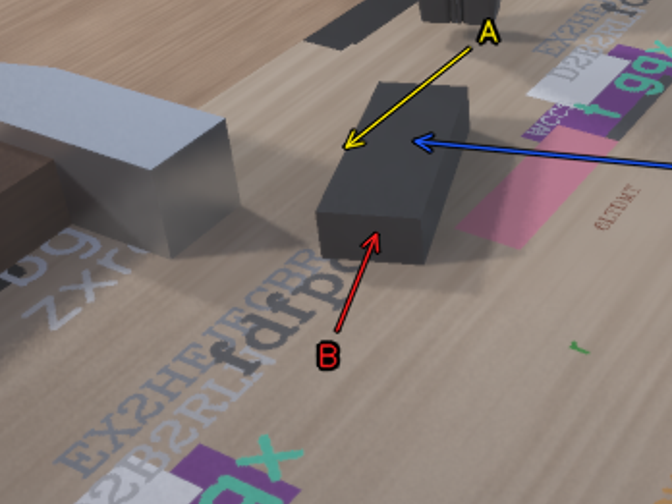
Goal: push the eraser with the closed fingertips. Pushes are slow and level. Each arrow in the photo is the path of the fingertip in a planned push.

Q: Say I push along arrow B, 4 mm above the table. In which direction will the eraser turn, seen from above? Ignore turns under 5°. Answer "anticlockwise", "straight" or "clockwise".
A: straight
